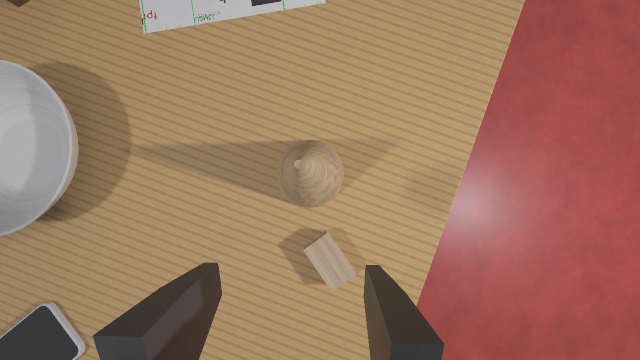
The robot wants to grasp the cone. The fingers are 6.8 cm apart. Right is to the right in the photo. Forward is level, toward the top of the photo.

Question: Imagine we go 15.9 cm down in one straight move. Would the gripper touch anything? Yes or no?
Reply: No
